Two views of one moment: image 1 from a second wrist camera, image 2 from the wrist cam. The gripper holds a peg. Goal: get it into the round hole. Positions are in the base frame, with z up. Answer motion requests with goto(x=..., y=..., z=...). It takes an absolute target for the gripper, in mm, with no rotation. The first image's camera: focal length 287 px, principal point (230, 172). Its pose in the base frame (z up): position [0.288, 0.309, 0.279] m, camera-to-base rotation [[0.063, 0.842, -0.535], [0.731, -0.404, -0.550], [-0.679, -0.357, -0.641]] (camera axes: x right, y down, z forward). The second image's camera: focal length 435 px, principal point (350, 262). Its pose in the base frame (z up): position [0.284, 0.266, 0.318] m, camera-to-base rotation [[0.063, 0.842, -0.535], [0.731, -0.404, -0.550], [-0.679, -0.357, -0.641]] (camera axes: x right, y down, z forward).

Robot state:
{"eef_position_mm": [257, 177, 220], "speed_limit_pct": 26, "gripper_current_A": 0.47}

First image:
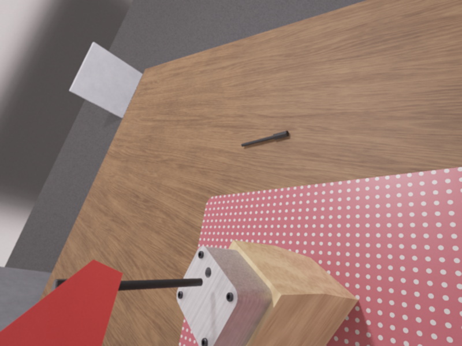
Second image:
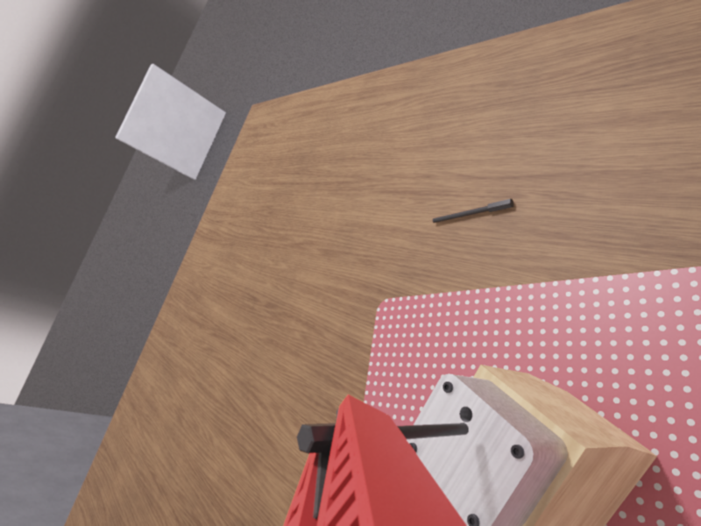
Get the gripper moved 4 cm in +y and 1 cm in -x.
goto(x=247, y=217, z=220)
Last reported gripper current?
0.47 A
